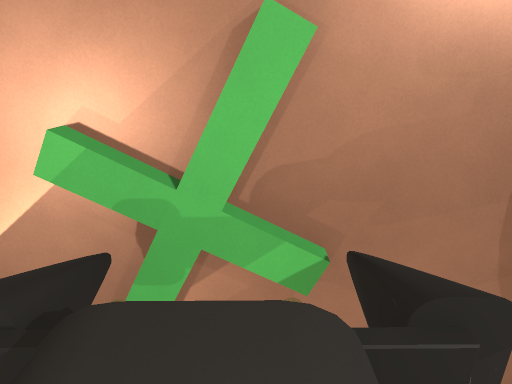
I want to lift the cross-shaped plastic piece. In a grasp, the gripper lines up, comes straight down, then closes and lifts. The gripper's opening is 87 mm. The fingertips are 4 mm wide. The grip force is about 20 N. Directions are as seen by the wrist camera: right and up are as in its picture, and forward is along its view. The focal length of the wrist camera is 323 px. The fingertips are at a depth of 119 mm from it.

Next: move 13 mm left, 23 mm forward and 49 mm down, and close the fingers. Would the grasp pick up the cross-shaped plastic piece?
No
